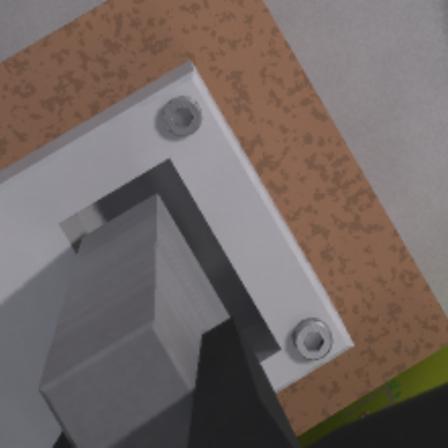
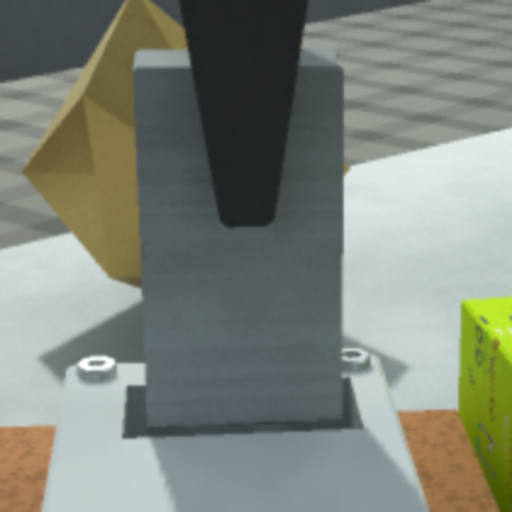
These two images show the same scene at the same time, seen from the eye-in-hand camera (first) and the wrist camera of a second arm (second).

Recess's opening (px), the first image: (170, 286)
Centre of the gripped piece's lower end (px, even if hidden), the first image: (166, 292)
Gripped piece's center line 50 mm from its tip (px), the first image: (167, 443)
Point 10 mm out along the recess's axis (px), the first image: (171, 308)
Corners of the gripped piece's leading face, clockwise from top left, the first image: (87, 237), (156, 196), (243, 346), (176, 387)
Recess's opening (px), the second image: (241, 406)
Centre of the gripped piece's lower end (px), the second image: (244, 408)
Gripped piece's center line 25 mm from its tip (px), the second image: (241, 261)
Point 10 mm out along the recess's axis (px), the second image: (240, 349)
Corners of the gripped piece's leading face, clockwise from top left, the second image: (152, 395), (330, 388), (338, 421), (151, 428)
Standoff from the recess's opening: 0.02 cm
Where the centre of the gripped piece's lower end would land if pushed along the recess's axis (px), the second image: (244, 408)
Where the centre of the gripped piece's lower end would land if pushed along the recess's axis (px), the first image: (166, 291)
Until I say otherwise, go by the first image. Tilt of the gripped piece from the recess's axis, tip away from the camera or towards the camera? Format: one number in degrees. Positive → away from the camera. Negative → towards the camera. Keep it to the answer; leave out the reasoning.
0
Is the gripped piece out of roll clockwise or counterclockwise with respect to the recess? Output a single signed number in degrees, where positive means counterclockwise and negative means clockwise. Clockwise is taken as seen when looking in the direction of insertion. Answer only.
0
